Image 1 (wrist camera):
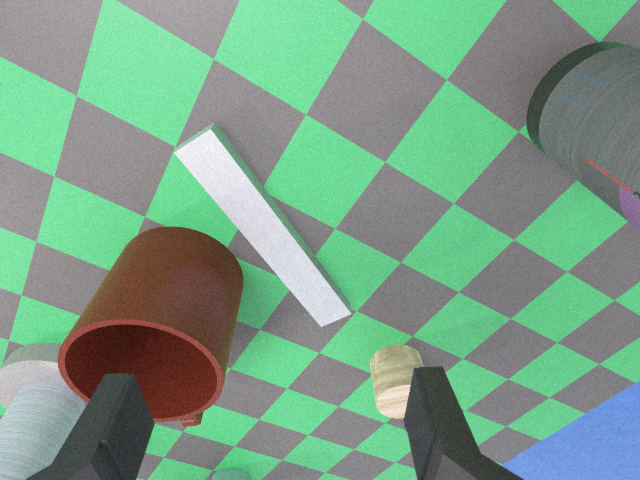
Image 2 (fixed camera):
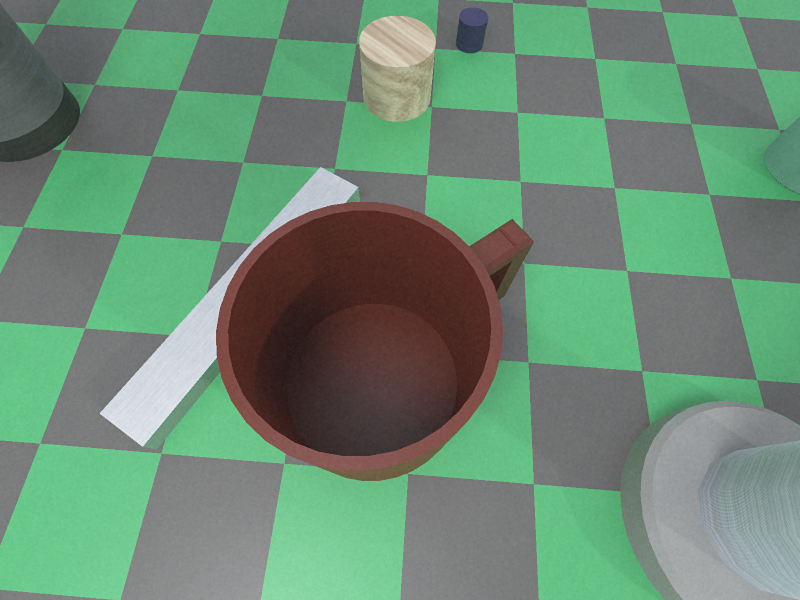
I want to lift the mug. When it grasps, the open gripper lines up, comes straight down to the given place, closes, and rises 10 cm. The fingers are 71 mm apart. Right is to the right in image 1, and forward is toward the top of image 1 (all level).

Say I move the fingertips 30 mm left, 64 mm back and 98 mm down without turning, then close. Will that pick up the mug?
Yes.

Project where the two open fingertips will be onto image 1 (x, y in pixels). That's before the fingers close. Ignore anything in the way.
[177, 313] and [305, 311]

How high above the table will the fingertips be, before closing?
55 mm
